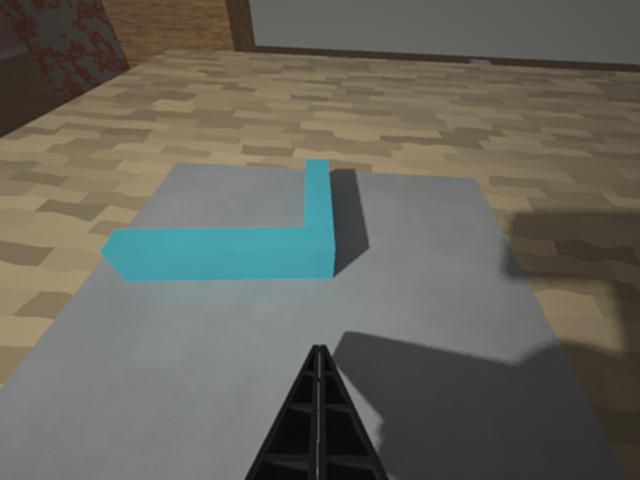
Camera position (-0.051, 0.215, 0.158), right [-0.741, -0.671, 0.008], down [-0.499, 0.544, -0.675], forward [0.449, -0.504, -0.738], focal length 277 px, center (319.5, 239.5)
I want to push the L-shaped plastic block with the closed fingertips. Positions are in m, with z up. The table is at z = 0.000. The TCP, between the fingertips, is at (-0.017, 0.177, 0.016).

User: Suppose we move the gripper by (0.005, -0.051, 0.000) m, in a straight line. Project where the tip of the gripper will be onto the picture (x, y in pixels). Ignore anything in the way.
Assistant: (370, 287)

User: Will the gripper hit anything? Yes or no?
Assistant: No
